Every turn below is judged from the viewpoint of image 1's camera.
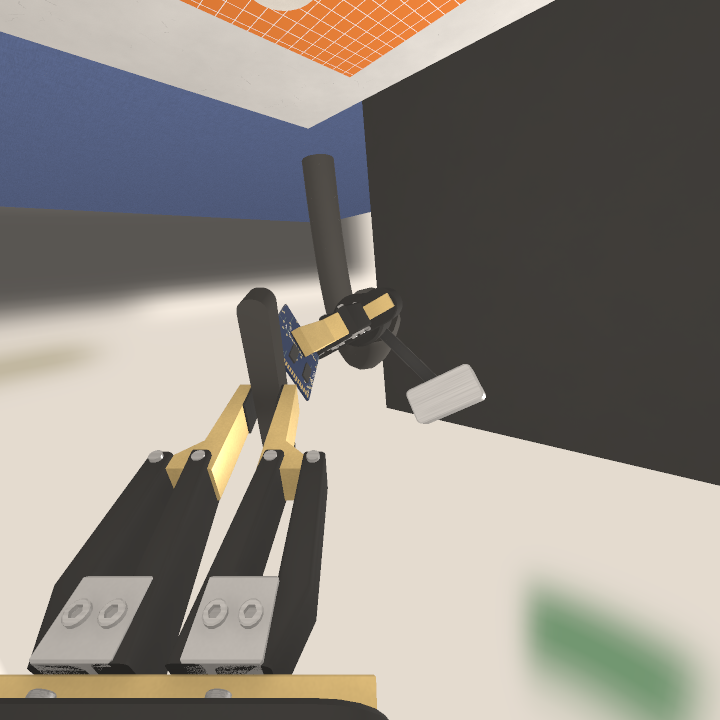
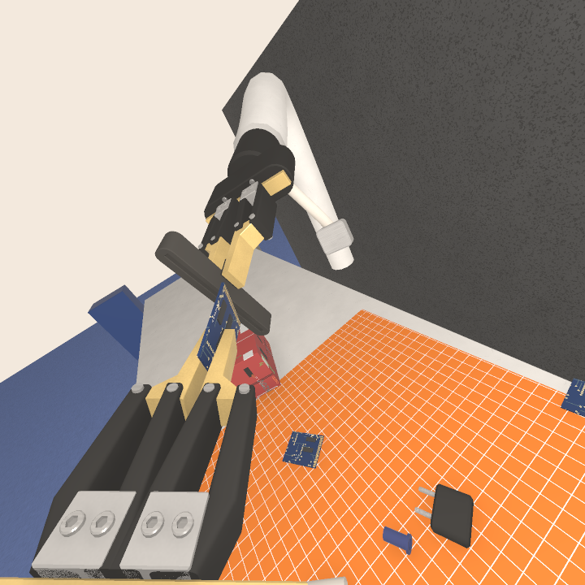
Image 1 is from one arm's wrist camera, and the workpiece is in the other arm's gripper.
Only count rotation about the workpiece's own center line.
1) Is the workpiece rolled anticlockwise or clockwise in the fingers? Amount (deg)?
Clockwise, 6°
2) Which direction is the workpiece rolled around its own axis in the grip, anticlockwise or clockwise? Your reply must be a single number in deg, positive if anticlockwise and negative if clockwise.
-6
